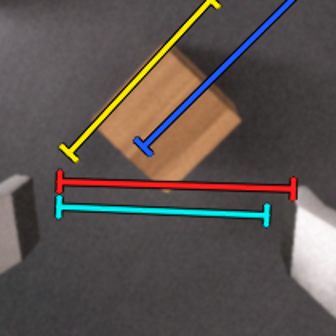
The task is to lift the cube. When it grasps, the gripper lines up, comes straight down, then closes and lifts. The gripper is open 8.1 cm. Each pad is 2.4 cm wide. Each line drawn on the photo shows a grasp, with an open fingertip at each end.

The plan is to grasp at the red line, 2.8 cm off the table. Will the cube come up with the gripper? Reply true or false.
false
